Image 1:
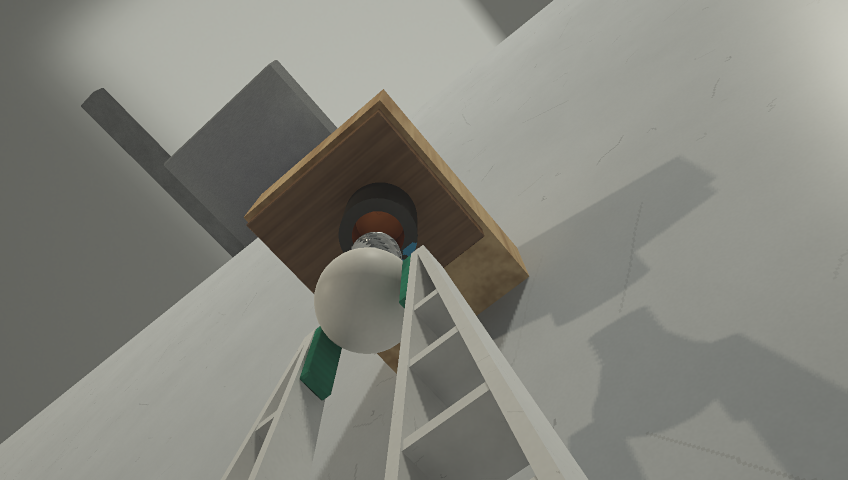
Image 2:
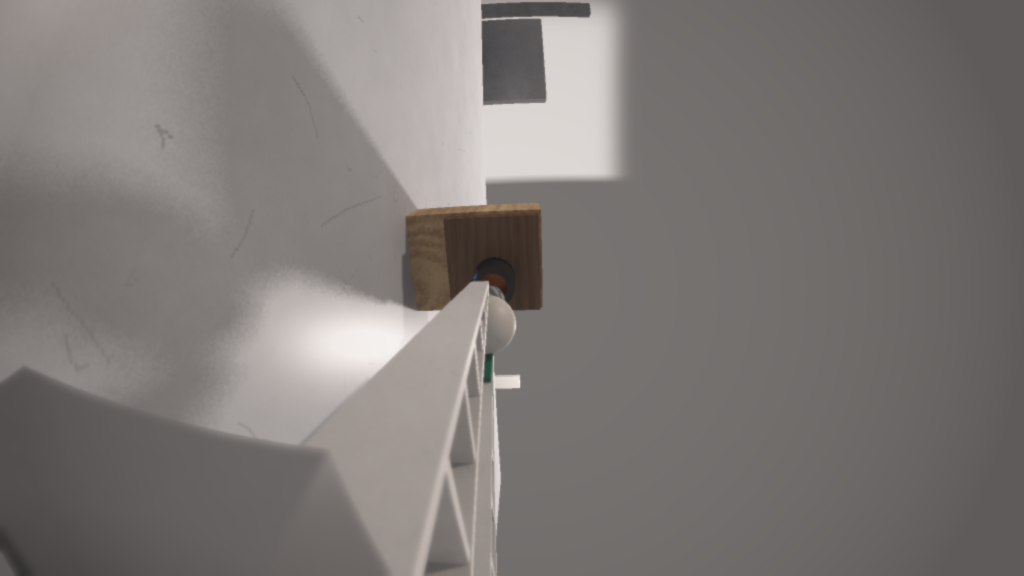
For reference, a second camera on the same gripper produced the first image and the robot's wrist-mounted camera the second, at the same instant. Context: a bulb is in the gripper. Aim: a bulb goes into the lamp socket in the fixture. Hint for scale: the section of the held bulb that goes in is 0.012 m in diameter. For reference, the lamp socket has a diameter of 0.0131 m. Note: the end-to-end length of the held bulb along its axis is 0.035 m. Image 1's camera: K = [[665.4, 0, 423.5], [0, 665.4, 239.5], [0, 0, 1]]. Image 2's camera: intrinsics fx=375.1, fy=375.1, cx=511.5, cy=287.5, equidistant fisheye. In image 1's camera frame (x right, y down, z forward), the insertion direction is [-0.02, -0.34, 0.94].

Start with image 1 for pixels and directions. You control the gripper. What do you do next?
It's lined up and straight, so guide it straight in.
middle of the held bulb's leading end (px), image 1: (376, 254)
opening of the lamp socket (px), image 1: (378, 236)
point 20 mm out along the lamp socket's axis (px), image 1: (373, 266)
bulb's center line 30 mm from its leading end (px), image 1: (365, 311)
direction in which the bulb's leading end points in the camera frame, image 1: [0.00, -0.33, 0.94]
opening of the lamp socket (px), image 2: (492, 287)
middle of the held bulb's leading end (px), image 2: (490, 298)
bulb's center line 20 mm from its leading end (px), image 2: (487, 318)
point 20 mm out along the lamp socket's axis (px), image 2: (489, 305)
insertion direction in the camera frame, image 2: [0.01, -0.35, 0.94]
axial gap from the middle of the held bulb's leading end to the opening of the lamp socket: 12.6 mm
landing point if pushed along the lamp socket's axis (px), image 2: (492, 287)
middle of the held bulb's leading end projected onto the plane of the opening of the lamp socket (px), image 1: (378, 236)
